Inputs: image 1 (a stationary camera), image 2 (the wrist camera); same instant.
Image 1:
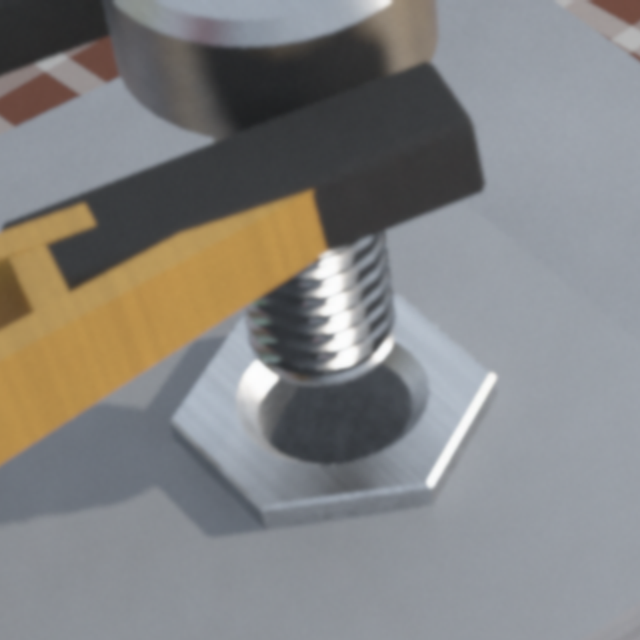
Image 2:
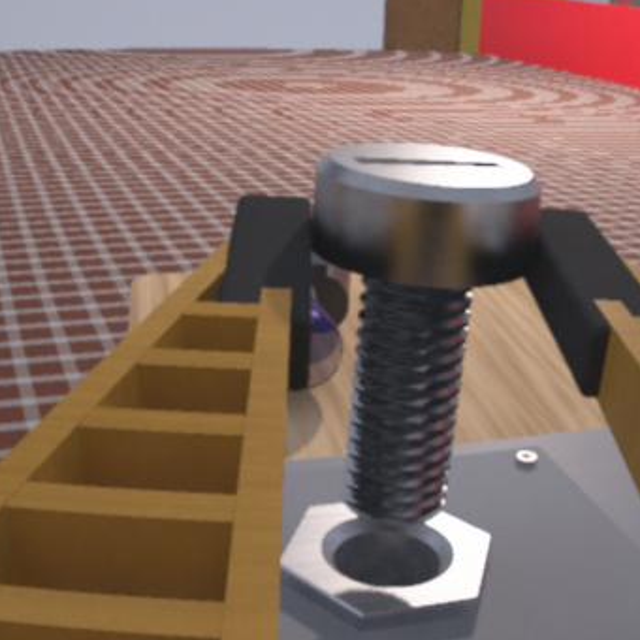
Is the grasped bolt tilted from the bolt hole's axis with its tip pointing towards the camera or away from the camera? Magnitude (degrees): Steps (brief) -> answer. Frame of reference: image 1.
Tip at (323, 336)
30 mm back along its center line: (289, 113)
If it were straight, that would be at (286, 108)
The difference has a component of 5.5 px towards the camera
At about 6.38 px/mm, that's 5.5 / 6.38 = 0.9 mm
Its back end leans asin(0.9 / 30) = 2° that way, so its tip points away from the camera
Final answer: Away, 2°
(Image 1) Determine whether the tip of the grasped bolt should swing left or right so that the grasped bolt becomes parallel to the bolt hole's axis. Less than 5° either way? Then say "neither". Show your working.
Tip at (323, 336)
30 mm back along its center line: (289, 113)
If it were straight, that would be at (286, 108)
The difference has a component of 1.8 px right
At about 10.41 px/mm, that's 1.8 / 10.41 = 0.2 mm
Its back end leans asin(0.2 / 30) = 0° that way
Final answer: neither
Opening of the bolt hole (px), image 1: (332, 395)
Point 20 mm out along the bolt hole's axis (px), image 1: (310, 255)
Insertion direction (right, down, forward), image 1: [0.02, 0.68, 0.74]
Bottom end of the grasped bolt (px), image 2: (392, 501)
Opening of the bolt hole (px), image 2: (387, 549)
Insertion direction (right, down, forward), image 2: [-0.06, 0.96, 0.27]
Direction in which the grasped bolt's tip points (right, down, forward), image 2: [-0.09, 0.96, 0.27]
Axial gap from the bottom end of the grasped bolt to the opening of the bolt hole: 8.8 mm
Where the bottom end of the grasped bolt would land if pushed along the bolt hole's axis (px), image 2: (388, 549)
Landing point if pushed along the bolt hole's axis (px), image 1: (333, 396)
